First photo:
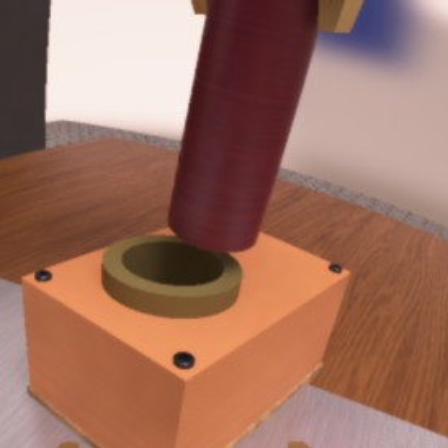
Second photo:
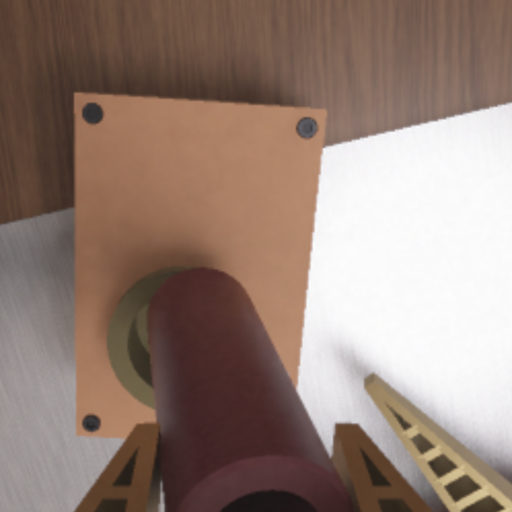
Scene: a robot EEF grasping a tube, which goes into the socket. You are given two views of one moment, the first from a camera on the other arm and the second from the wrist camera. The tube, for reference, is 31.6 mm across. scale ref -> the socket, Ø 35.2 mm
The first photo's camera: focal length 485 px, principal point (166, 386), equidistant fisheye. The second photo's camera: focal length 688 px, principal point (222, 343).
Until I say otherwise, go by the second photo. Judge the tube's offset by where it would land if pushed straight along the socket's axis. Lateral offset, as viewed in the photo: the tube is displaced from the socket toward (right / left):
Right
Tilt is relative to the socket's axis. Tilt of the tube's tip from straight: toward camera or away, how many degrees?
Toward, 4°
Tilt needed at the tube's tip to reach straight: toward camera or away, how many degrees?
Away, 4°
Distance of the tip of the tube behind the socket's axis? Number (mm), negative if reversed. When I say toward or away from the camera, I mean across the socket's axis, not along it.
-13.2
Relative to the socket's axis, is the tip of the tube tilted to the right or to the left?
left
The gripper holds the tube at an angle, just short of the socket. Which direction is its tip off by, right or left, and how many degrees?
Left, 8 degrees
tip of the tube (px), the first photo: (212, 227)
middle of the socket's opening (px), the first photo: (173, 261)
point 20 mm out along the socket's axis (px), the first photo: (179, 206)
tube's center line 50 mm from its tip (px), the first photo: (246, 88)
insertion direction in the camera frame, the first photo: [-0.10, 0.76, 0.64]
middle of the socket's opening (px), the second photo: (183, 346)
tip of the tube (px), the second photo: (200, 319)
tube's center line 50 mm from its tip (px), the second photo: (223, 400)
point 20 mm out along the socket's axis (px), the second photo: (179, 368)
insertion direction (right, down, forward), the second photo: [0.00, -0.32, 0.95]
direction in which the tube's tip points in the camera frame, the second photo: [-0.14, -0.40, 0.91]
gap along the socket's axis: 11.9 mm
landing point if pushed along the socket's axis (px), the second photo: (201, 308)
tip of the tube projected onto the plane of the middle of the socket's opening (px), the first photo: (207, 258)
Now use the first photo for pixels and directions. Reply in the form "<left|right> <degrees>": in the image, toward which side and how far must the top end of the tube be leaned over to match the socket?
left 4
